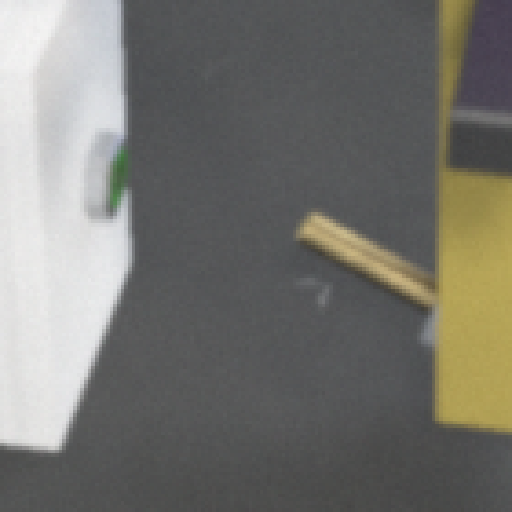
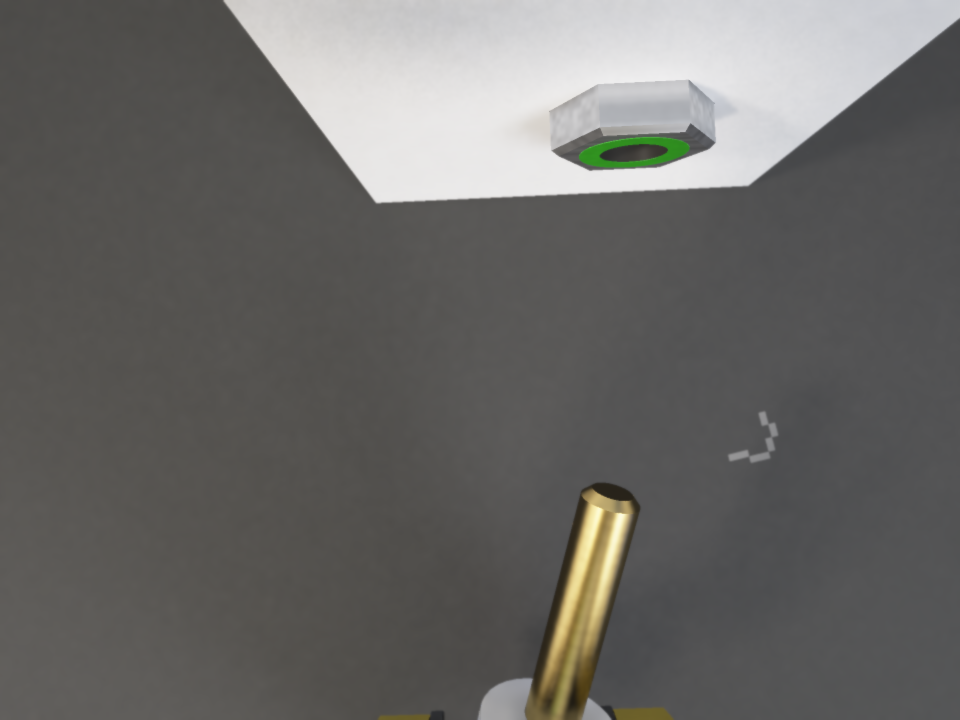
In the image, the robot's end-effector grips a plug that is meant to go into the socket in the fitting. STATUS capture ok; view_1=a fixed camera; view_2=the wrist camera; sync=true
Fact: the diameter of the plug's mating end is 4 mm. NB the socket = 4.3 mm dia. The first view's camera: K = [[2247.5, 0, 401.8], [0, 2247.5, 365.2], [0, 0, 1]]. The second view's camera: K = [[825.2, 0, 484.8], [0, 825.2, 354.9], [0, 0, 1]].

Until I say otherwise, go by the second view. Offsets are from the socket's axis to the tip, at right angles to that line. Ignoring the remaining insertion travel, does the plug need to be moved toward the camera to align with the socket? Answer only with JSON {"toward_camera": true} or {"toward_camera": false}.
{"toward_camera": true}
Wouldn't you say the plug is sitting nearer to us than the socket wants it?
No
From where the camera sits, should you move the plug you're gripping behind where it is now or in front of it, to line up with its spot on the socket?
In front
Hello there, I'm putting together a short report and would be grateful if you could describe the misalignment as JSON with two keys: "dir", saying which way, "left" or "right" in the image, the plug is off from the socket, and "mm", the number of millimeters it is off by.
{"dir": "left", "mm": 2}
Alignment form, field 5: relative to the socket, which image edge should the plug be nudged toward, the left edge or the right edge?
Right edge
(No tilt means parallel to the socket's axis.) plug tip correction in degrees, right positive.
-17
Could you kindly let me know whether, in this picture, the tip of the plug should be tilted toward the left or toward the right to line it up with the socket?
The tip should be tilted toward the left.
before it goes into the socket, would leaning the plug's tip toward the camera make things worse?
yes
